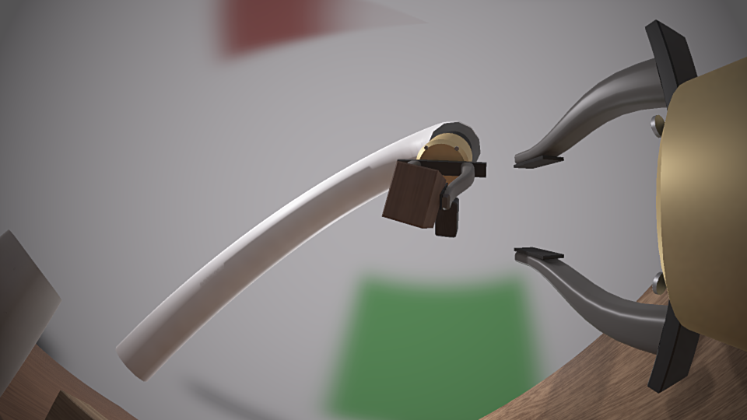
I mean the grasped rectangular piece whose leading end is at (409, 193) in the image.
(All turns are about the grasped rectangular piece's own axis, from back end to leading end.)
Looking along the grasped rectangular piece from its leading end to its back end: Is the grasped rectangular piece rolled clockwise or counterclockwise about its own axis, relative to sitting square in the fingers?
clockwise
